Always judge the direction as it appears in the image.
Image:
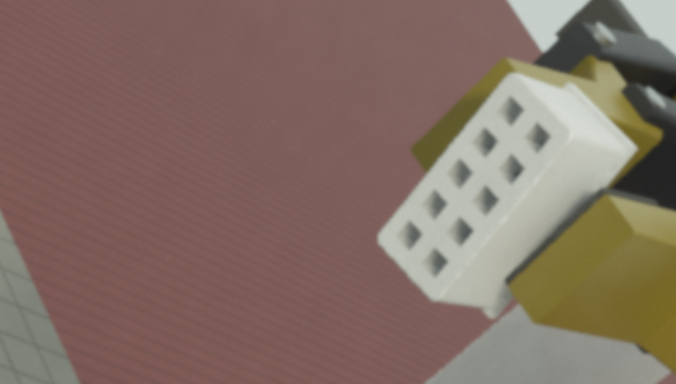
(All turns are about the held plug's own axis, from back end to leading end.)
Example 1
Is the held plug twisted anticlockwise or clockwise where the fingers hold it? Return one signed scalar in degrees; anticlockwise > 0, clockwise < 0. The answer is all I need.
8
